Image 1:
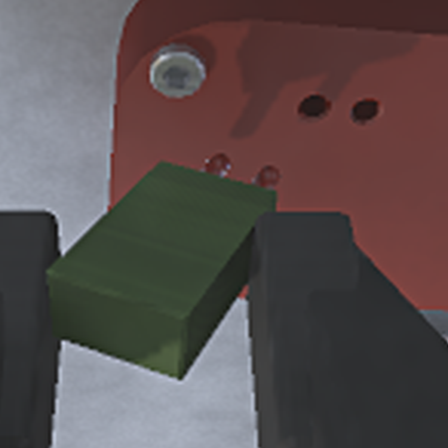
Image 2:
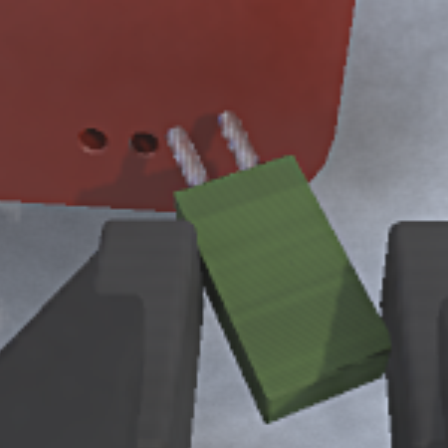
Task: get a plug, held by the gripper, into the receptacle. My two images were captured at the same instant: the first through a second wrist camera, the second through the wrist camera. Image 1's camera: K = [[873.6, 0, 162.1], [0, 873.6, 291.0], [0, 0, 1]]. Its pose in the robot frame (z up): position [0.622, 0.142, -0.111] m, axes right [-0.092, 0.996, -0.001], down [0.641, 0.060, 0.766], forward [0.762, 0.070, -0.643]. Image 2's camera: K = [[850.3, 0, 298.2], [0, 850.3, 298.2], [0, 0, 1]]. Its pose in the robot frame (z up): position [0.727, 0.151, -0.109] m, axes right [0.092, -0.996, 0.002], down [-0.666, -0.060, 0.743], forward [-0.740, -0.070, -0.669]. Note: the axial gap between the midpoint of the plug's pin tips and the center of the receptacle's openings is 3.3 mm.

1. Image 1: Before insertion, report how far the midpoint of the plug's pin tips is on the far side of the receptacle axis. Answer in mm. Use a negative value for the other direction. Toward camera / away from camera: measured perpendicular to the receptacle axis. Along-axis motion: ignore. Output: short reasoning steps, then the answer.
Image 1: tip at (245, 168), receptacle at (340, 110)
Image 2: tip at (201, 126), receptacle at (118, 143)
Let g be the gap along the axis, d the offset away from image 1's camera, and s the offset to the right in image 1
s ≈ -9.7 mm
In image 1 it looks 3.3 mm out along the axis: 0.64 g + 0.77 d + 0.07 s = 3.3
In image 2 it looks -3.4 mm out along the axis: 0.63 g - 0.66 d + 0.4 s = -3.4
Solving: g = 3.3 mm, d = 2.4 mm
Answer: +2.4
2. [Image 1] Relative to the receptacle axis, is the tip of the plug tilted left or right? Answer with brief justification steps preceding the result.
Tip at (245, 168)
20 mm back along its center line: (161, 269)
If it were straight, that would be at (260, 332)
The difference has a component of 83.9 px left
At about 12.26 px/mm, that's 83.9 / 12.26 = 6.8 mm
Its rear end leans asin(6.8 / 20) = 20° that way, so its tip points right
Answer: right
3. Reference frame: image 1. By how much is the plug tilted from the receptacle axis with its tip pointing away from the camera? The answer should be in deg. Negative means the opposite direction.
+21
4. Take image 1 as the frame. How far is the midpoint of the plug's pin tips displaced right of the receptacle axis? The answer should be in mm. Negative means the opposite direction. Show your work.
Tip at (245, 168), receptacle at (340, 110)
Gap along the axis ≈ 3.3 mm
Pushed straight in, it lands at (243, 146)
Its miss has a component of 101.2 px left
Scale that way ≈ 10.4 px/mm
Offset = 101.2 / 10.4 = 9.7 mm
Answer: -9.7
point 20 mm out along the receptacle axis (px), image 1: (372, 266)
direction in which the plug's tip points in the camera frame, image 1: [0.41, -0.51, 0.76]
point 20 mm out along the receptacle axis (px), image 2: (85, 289)
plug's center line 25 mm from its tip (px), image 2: (311, 351)
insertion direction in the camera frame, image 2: [0.00, -0.74, 0.67]
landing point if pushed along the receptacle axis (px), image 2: (203, 105)
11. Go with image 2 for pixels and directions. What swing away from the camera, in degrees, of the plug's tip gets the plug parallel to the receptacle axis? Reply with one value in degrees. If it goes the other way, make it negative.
+9
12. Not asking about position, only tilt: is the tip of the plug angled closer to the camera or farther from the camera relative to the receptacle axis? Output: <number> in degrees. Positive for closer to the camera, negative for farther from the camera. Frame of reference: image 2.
+9
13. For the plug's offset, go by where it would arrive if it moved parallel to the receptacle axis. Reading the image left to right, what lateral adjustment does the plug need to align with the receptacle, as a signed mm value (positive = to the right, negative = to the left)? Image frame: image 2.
-7.5 mm
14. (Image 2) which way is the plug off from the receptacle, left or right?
right
